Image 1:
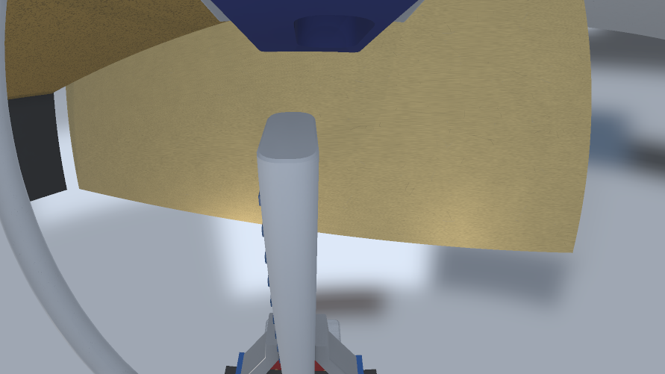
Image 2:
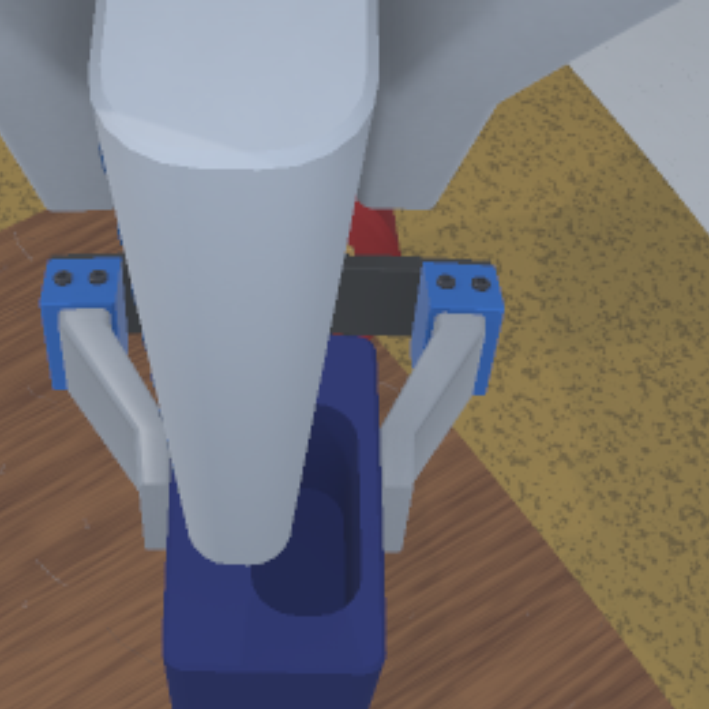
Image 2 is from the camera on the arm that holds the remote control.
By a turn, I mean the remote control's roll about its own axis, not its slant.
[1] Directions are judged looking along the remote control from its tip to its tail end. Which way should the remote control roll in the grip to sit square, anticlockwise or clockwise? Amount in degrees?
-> 2° clockwise
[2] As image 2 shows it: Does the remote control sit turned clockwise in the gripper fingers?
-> Yes
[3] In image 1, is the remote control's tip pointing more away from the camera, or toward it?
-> Toward
